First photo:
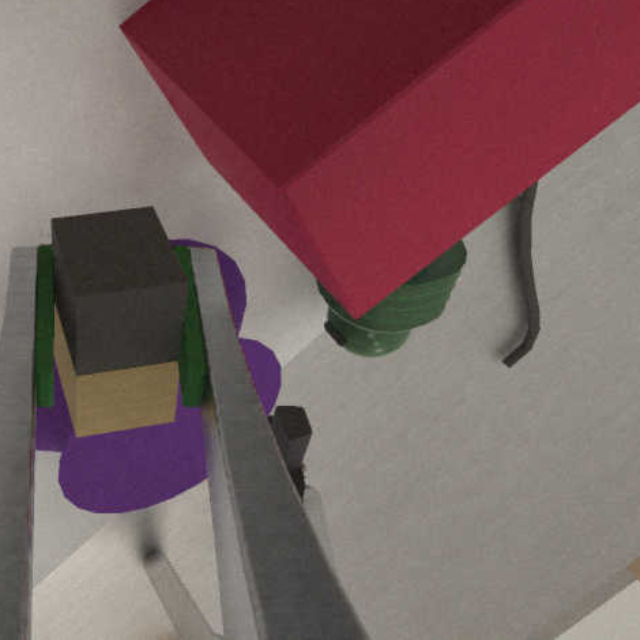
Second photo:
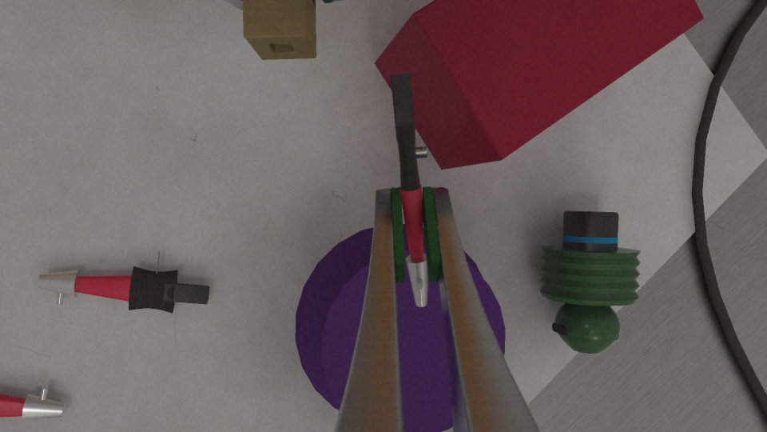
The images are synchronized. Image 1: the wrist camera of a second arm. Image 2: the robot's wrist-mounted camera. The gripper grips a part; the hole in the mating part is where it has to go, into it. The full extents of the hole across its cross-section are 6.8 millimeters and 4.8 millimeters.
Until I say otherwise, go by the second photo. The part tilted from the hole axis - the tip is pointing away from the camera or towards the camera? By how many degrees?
towards, 11 deg
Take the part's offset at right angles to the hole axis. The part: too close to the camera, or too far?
Too close
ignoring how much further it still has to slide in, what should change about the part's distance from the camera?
make it farther
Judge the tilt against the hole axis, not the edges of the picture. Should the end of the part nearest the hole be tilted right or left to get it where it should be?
right
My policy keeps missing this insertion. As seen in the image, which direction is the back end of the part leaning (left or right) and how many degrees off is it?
Right, 5 degrees
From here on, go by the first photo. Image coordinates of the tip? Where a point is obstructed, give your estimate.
(295, 421)
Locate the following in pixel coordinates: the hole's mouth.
(111, 389)
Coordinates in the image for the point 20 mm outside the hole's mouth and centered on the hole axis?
(108, 483)
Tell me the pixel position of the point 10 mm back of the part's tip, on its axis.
(284, 455)
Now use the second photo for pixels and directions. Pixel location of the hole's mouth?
(282, 49)
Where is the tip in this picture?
(400, 75)
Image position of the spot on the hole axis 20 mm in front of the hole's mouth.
(284, 140)
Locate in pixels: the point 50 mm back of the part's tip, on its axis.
(421, 303)
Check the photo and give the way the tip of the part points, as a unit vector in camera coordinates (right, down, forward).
[-0.10, -0.98, -0.17]
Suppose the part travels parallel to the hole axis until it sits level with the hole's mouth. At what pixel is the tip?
(399, 38)
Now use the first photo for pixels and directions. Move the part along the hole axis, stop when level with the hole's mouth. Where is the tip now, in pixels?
(303, 383)
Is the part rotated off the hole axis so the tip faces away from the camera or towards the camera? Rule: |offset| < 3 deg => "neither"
towards
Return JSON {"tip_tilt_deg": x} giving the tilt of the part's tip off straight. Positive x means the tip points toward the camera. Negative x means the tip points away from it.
{"tip_tilt_deg": 12}
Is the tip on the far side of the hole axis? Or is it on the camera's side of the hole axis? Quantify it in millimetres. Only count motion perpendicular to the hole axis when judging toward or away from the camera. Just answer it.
far side, 6.3 mm
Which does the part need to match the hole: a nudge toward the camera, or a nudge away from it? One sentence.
It needs a nudge toward the camera.
